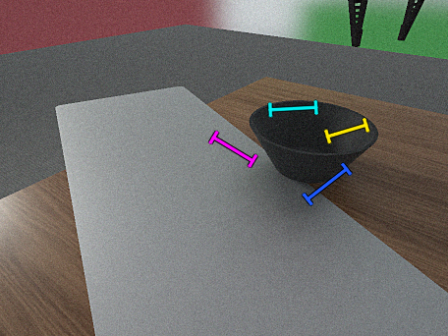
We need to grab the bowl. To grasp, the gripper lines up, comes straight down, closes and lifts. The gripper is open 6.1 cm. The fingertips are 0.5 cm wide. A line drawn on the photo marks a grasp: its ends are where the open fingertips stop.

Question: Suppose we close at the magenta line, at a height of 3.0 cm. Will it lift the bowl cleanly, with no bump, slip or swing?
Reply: No.
